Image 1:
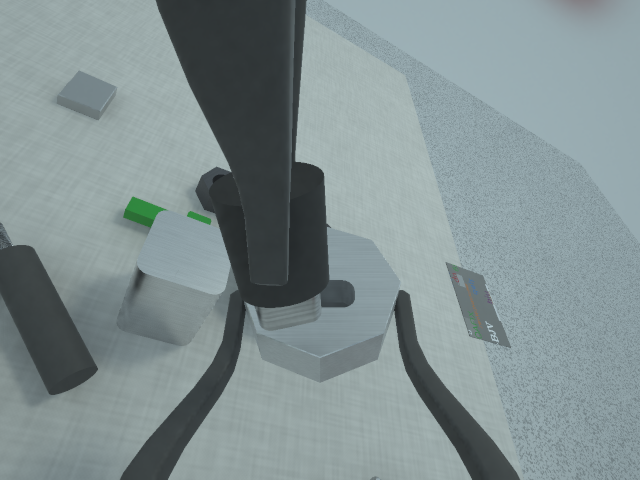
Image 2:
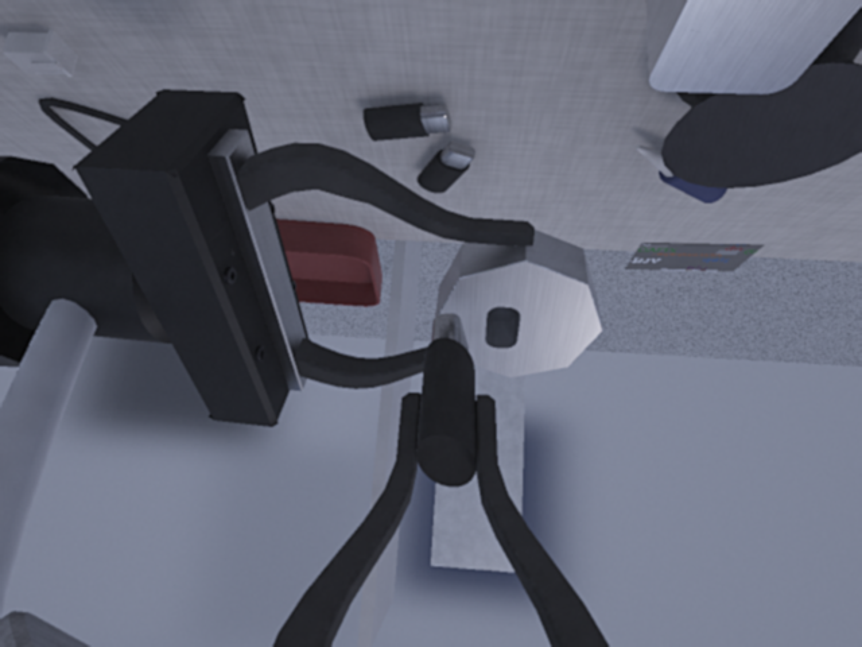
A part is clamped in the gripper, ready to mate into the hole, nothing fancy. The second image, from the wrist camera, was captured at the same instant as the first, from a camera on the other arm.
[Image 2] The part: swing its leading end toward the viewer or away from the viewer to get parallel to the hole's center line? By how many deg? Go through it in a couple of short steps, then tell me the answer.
Leading end at (451, 333)
30 mm back along its center line: (447, 421)
If it were straight, that would be at (441, 425)
The difference has a component of 3.5 px toward the viewer
At about 2.37 px/mm, that's 3.5 / 2.37 = 1.5 mm
Its back end leans asin(1.5 / 30) = 3° that way, so its leading end points away from the viewer
Final answer: 3° toward
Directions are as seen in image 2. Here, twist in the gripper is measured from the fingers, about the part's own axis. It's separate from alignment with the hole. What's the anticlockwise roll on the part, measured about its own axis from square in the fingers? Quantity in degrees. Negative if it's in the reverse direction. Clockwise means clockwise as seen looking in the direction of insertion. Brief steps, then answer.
Across its leading end, its midline runs from (438, 335) to (464, 331)
Square in the fingers, that would run from (437, 333) to (464, 333)
So it's rolled about 13° anticlockwise
Final answer: 13
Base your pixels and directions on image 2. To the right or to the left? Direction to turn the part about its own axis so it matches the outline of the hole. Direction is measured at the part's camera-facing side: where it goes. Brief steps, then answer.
Across its leading end, its midline runs from (438, 335) to (464, 331)
Matched to the hole, that would run from (437, 333) to (464, 333)
So it's rolled about 13° to the left
Final answer: Right
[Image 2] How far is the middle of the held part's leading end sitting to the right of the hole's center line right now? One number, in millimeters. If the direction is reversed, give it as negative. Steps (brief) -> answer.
Leading end at (451, 333), hole at (502, 328)
Gap along the axis ≈ 11.6 mm
Pushed straight in, it lands at (454, 304)
Its miss has a component of 49.6 px to the left
Scale that way ≈ 3.38 px/mm
Offset = 49.6 / 3.38 = 14.7 mm
Final answer: -14.7
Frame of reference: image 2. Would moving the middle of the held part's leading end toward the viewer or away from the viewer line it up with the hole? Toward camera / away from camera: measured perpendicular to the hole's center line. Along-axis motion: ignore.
Away
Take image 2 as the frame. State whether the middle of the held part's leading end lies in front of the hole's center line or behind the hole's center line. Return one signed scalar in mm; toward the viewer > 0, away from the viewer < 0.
9.0
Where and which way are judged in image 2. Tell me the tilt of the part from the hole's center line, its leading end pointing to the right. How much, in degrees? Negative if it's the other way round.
-3
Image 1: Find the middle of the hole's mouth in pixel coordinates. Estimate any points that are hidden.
(324, 293)
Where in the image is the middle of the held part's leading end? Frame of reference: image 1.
(290, 314)
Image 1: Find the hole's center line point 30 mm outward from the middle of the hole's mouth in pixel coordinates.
(325, 222)
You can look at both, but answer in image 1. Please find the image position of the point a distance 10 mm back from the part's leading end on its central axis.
(285, 289)
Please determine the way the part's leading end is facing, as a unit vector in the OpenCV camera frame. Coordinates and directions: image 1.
[0.05, 0.71, 0.70]
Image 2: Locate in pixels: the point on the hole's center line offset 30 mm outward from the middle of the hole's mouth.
(501, 410)
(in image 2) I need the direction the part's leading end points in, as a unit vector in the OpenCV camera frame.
[0.05, -0.68, 0.73]
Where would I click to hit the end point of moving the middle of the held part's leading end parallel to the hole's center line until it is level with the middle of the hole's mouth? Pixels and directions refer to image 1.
(292, 337)
